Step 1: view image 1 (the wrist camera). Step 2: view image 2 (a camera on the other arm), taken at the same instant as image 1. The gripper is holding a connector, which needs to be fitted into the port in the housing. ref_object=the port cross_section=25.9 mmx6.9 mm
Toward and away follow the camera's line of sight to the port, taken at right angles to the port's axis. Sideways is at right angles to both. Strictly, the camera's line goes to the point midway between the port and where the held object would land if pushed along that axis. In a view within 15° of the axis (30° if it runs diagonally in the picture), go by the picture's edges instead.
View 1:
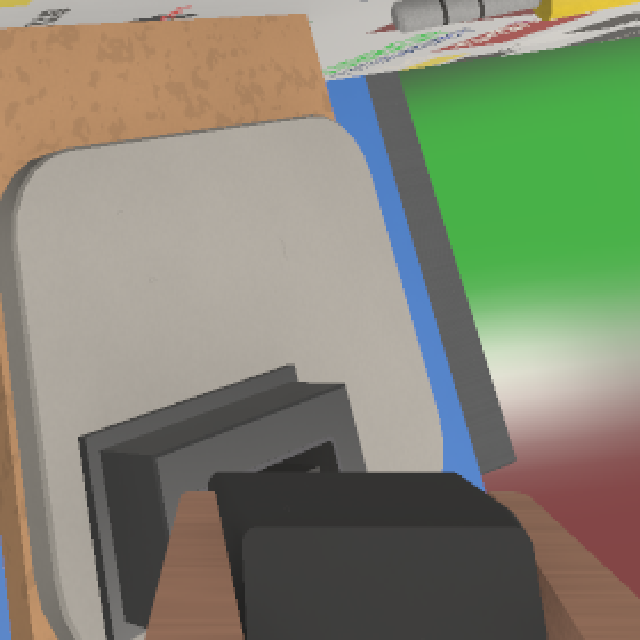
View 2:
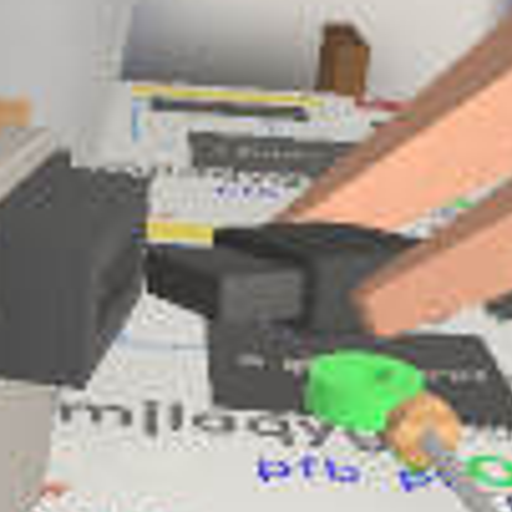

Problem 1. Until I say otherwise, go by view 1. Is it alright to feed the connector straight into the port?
Not yet. Tilt the connector's tail end 11° up in the image and 32° farther from the camera, pivoting on its leading end. Roll it 10° counterclockwise, as seen from its tail end. Then slide it straight in.
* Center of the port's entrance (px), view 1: (274, 496)
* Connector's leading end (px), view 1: (318, 500)
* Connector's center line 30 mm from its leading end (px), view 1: (382, 578)
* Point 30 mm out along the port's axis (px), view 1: (452, 519)
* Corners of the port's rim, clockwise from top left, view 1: (197, 496), (331, 439), (345, 497), (209, 562)
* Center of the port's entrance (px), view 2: (120, 276)
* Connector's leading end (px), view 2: (180, 285)
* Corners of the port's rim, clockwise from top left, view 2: (140, 226), (137, 271), (97, 332), (101, 281)
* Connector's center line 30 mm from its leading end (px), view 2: (371, 270)
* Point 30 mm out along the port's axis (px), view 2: (340, 305)
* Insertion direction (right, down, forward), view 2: [-0.97, -0.15, 0.18]
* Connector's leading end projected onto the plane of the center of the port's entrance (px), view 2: (120, 277)
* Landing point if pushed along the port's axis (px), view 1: (275, 495)
